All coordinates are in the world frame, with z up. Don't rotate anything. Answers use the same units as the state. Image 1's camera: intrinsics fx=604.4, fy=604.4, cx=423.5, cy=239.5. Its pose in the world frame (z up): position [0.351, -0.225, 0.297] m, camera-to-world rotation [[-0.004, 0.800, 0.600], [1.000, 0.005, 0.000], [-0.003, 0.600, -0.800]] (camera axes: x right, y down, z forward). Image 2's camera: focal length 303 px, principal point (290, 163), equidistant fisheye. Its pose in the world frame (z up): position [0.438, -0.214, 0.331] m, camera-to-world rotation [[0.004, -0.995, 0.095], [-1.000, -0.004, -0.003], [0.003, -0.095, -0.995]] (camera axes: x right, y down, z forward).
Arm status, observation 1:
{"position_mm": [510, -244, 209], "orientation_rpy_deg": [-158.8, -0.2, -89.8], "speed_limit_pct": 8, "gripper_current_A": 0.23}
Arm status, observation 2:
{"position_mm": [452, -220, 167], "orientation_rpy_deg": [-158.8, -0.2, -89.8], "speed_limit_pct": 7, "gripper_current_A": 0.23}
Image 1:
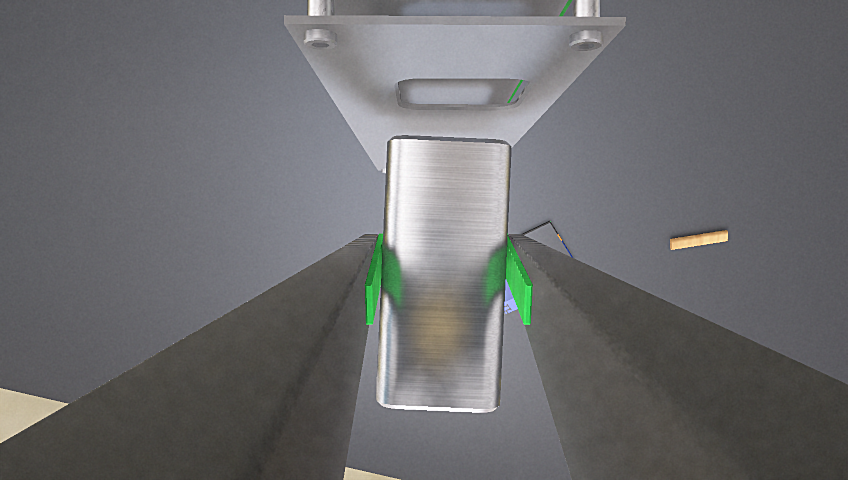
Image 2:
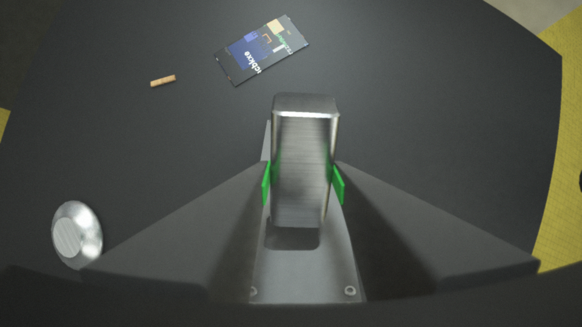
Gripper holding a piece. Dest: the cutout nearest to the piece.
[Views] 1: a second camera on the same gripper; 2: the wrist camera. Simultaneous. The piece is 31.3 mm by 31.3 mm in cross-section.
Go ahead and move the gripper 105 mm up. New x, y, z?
[452, -220, 272]
